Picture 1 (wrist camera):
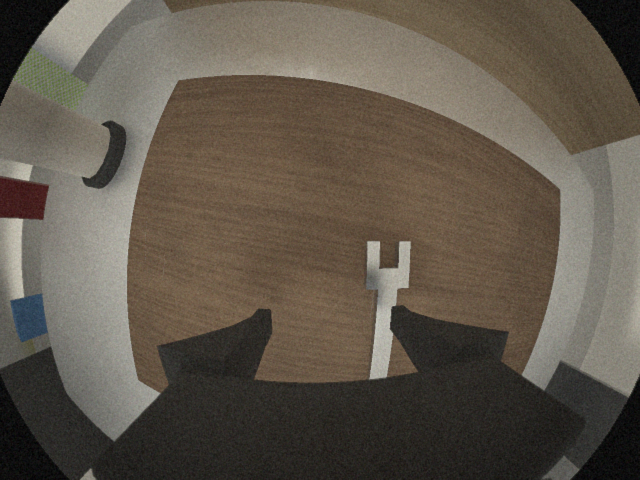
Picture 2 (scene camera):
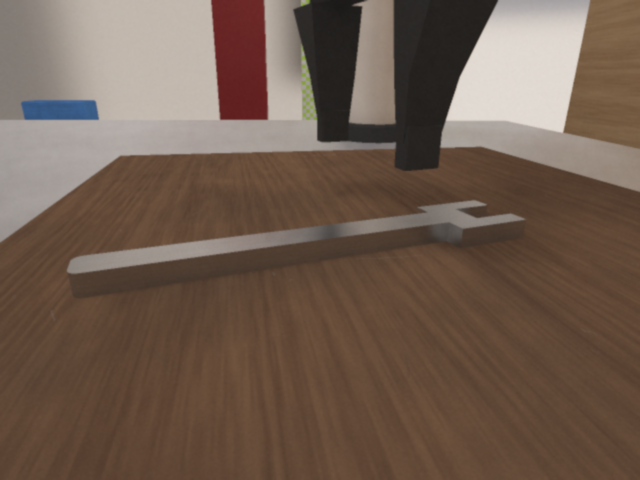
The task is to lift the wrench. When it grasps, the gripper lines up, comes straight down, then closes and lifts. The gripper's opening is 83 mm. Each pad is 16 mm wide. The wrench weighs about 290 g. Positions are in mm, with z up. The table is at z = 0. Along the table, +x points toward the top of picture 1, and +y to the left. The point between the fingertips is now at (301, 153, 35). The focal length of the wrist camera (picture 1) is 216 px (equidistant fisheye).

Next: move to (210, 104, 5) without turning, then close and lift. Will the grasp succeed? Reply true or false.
true
